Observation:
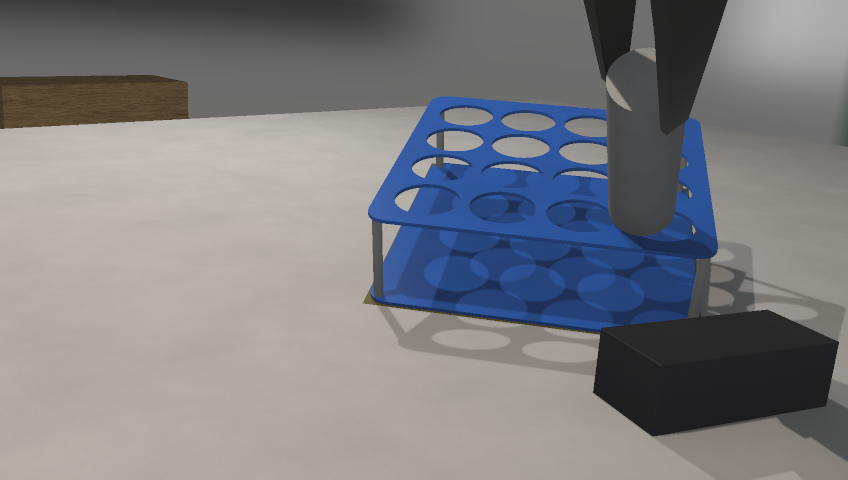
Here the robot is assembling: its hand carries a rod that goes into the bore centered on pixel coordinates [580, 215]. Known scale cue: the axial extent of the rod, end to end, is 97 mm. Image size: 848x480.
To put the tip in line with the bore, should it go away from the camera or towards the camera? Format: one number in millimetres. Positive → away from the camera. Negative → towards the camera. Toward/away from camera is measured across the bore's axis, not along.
+0.6
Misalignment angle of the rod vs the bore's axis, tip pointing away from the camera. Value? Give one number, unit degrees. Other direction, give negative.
+33
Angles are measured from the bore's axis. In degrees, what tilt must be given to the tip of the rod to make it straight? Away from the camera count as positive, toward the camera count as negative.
-33°
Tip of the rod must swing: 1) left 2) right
1
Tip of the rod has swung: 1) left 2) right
2
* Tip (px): (641, 207)
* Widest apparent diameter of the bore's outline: 69 px
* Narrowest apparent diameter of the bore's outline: 32 px
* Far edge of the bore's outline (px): (583, 200)
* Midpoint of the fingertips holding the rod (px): (643, 101)
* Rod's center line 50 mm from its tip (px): (644, 148)
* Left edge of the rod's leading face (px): (608, 204)
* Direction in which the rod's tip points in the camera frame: [0.19, 0.47, 0.86]
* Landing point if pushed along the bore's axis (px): (639, 223)
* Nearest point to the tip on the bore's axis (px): (581, 199)
